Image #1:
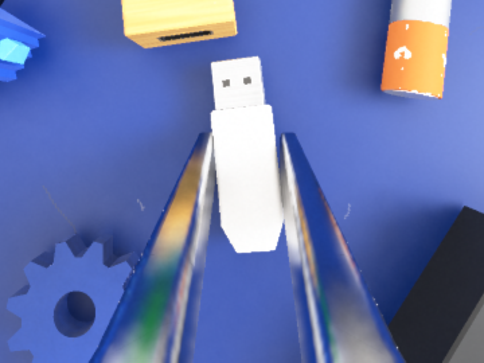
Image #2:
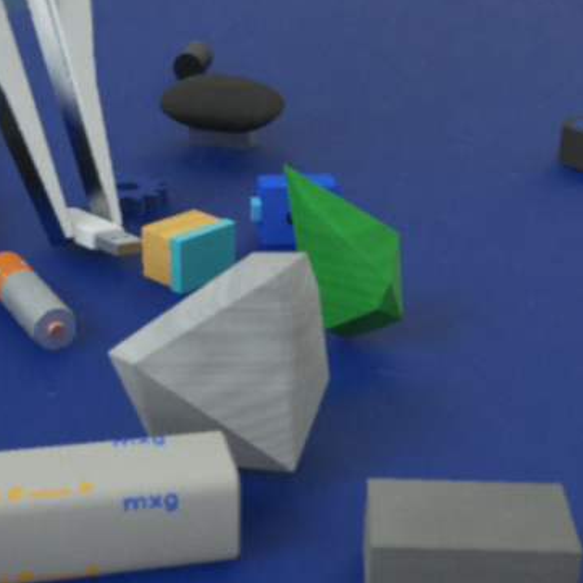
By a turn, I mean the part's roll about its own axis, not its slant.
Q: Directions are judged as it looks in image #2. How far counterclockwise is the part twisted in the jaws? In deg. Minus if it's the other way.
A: -9

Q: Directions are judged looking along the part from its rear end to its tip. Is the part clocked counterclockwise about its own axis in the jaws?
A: Yes

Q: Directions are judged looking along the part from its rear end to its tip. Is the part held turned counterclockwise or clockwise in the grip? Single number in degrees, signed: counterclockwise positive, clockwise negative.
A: 9
